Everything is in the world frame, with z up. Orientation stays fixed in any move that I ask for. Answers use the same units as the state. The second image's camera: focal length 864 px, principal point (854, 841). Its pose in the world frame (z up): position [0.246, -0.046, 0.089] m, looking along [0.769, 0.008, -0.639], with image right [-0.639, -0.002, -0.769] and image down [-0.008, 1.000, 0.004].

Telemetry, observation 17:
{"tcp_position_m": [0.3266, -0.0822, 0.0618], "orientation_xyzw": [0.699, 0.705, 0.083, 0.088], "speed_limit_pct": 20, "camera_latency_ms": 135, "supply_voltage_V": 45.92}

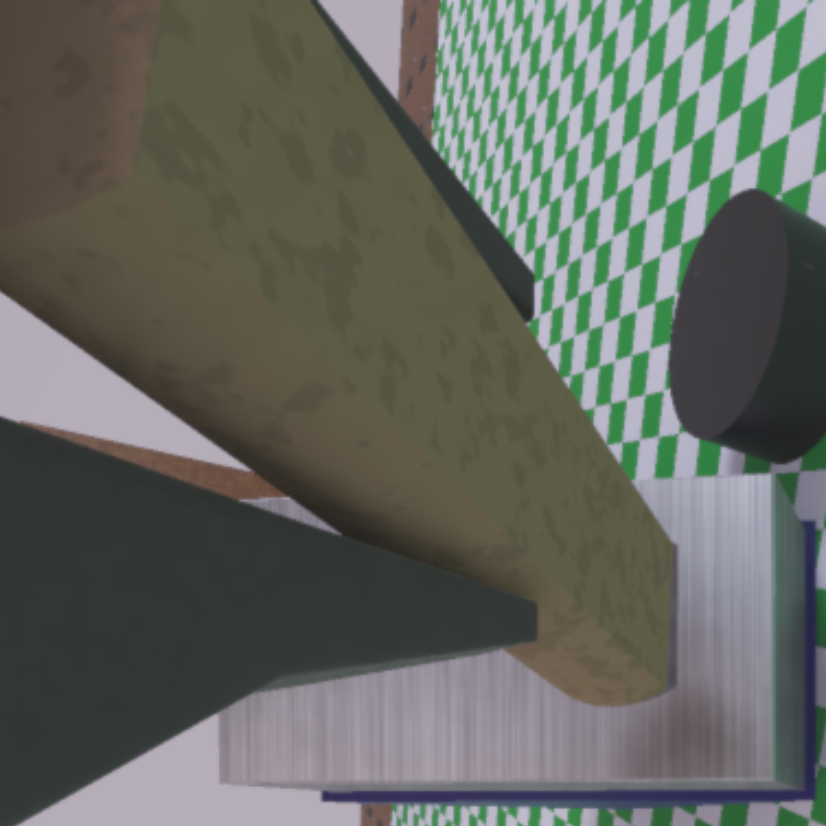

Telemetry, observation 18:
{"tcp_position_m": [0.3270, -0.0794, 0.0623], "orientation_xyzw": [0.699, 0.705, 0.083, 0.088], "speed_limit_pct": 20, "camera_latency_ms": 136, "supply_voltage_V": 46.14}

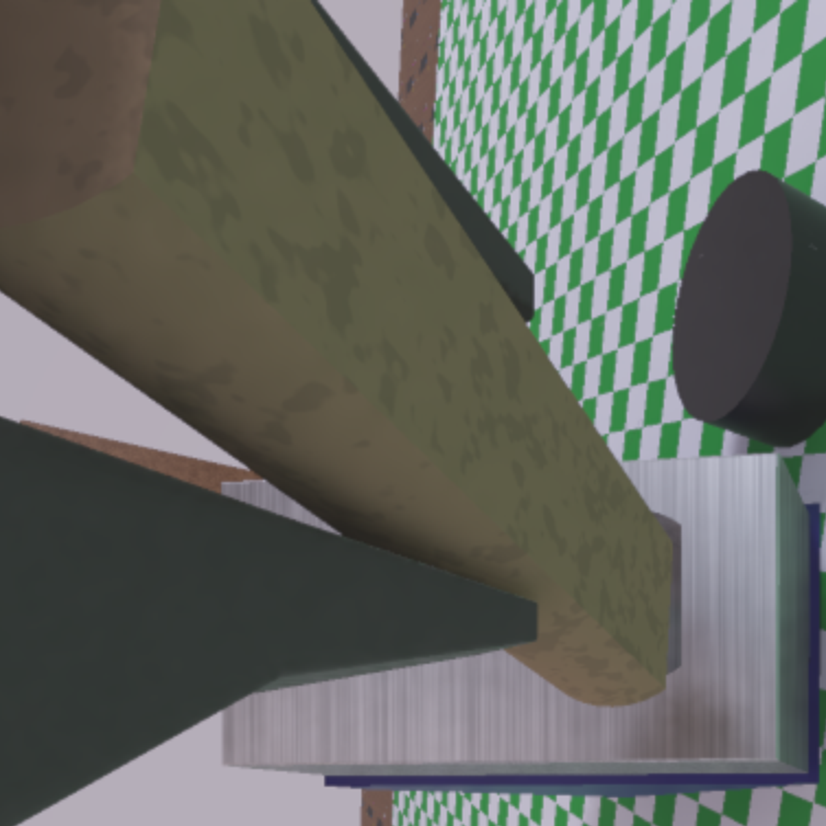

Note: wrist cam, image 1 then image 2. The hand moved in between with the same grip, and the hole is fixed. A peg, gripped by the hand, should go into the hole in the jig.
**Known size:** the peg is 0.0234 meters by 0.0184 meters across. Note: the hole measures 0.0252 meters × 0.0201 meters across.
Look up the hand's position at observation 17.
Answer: [0.3266, -0.0822, 0.0618]
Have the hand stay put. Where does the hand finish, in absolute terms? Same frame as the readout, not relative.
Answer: [0.3270, -0.0794, 0.0623]
